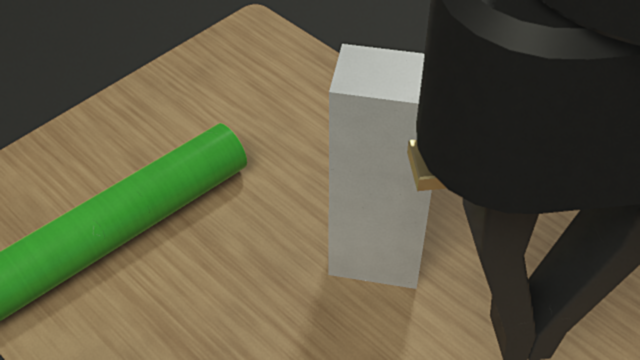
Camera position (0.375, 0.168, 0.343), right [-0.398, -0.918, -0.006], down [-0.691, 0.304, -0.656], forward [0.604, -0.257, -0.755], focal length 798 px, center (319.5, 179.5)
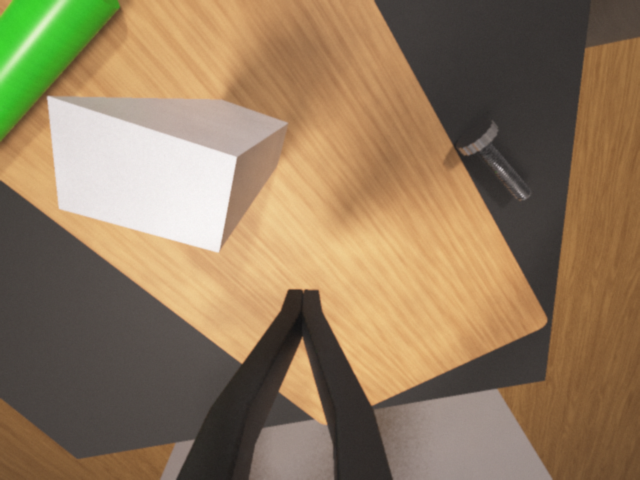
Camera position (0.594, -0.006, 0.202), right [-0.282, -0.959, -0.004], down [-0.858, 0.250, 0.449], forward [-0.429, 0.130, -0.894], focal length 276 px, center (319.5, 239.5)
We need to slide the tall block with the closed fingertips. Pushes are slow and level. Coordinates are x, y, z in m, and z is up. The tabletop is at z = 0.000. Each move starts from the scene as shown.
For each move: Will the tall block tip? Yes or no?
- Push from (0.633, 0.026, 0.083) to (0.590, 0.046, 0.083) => Yes
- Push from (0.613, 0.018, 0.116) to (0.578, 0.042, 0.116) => Yes
